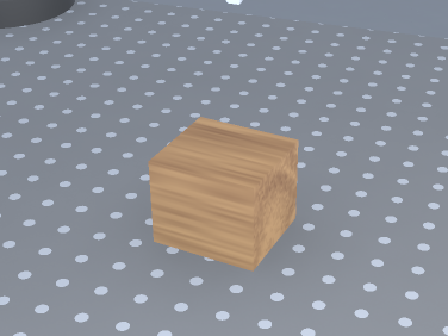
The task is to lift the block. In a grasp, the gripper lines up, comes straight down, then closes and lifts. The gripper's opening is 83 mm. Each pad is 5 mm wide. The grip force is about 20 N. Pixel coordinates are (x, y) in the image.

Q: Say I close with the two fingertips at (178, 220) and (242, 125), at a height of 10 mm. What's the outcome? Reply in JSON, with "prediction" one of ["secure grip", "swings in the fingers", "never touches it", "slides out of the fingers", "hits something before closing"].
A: {"prediction": "hits something before closing"}
